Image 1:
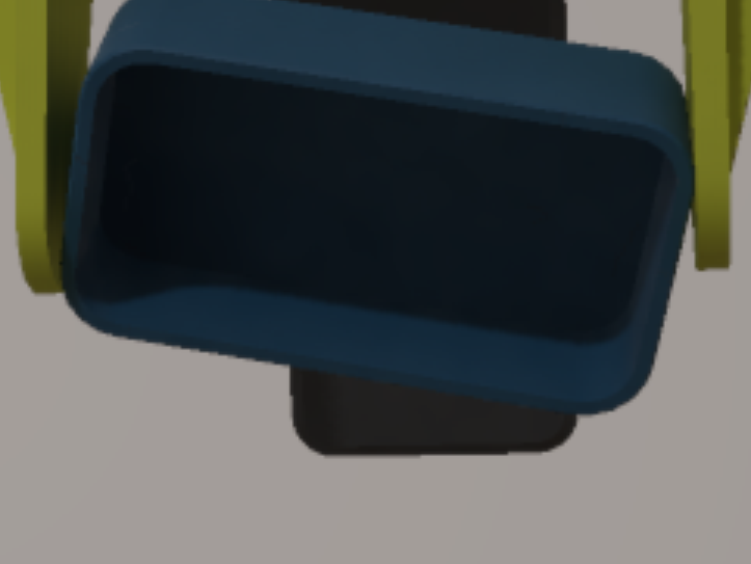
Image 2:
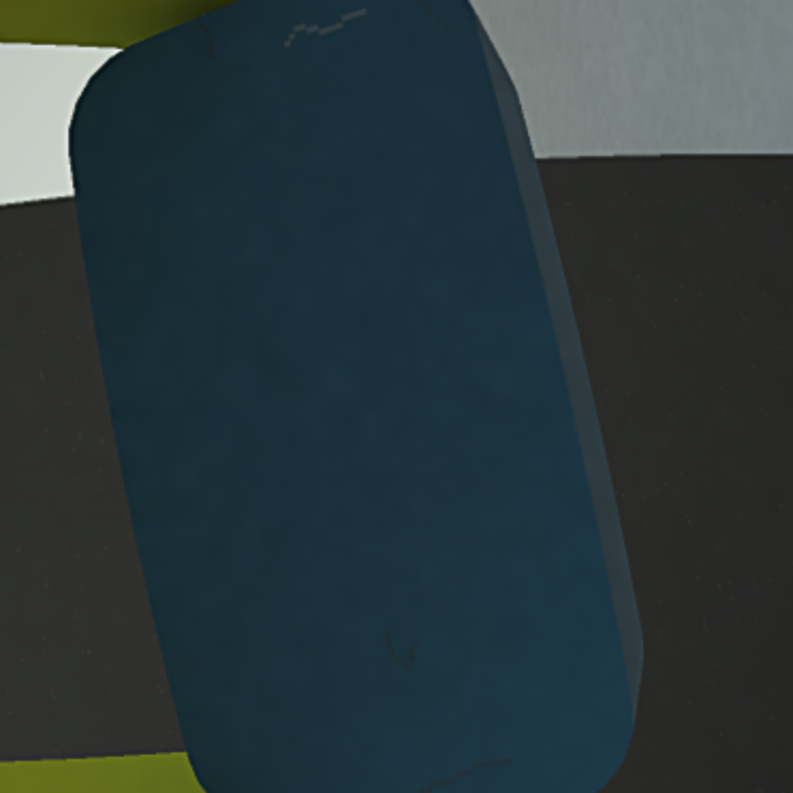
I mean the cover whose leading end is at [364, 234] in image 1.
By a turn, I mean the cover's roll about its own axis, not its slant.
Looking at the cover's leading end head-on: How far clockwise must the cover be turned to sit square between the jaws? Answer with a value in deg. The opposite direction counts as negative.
-13
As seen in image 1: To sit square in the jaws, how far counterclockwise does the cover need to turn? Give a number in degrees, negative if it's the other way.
13
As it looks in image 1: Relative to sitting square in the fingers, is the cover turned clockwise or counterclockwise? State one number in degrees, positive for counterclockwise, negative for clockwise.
-13
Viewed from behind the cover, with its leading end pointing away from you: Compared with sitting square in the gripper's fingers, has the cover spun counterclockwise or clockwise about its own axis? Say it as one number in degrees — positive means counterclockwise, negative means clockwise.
13
